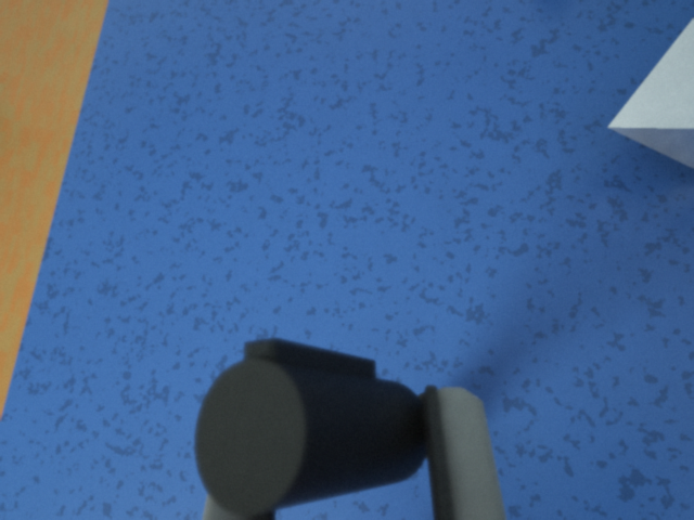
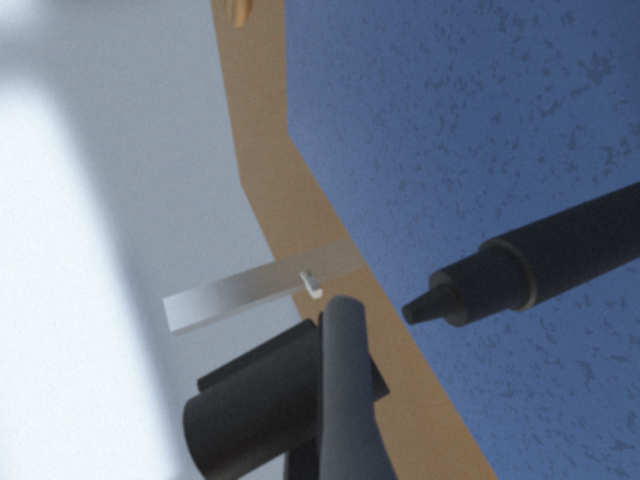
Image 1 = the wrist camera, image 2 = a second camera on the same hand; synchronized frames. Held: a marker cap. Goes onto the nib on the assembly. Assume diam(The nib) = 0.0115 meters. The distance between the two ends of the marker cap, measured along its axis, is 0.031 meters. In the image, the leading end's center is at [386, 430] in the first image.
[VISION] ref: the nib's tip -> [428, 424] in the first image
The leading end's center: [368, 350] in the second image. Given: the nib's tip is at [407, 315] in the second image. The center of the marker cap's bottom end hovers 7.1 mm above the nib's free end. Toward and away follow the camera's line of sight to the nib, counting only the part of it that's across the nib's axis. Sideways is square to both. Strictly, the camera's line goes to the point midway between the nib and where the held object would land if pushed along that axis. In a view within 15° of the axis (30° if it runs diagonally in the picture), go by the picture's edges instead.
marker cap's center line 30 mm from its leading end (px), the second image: [215, 436]
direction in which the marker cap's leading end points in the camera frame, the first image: [0.52, 0.28, 0.81]
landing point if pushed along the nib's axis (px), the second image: [402, 335]
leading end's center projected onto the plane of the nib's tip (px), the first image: [392, 429]

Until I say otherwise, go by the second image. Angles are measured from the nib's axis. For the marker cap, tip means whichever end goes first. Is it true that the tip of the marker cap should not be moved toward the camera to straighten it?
Yes

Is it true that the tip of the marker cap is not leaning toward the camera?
No

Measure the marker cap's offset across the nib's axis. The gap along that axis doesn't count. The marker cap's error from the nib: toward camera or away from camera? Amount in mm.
Away from camera, 5 mm.

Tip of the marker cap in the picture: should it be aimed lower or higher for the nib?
lower

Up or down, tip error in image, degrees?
Up 6°
